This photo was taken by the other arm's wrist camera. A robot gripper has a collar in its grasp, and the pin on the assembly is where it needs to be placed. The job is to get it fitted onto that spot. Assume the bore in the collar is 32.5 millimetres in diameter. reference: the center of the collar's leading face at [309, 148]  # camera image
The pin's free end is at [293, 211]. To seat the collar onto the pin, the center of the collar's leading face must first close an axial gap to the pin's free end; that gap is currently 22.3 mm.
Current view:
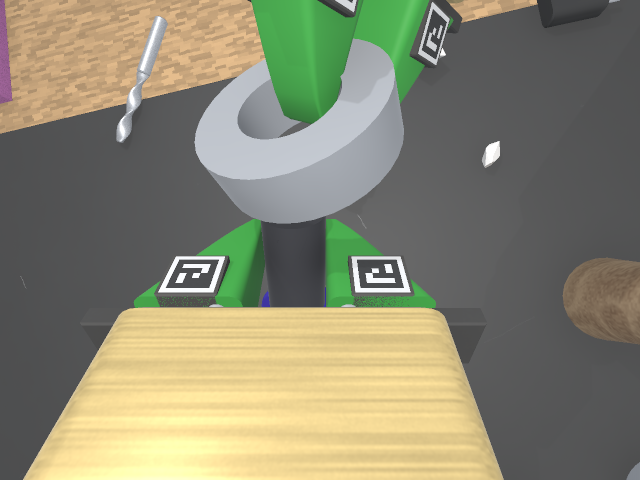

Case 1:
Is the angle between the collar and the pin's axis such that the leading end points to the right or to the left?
Right

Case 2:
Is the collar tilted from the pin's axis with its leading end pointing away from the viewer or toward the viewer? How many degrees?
Away, 21 deg

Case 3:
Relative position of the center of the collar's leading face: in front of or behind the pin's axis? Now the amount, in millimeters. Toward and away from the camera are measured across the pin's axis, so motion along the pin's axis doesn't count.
Behind, 2 mm

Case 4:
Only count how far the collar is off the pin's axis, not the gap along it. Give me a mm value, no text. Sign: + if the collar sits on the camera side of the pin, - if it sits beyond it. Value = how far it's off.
-2
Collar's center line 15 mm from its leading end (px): [292, 111]
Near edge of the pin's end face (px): [292, 229]
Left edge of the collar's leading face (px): [228, 173]
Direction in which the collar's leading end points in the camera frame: [0.32, 0.54, 0.78]
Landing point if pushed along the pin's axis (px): [310, 208]
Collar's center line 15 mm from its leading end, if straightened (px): [309, 101]
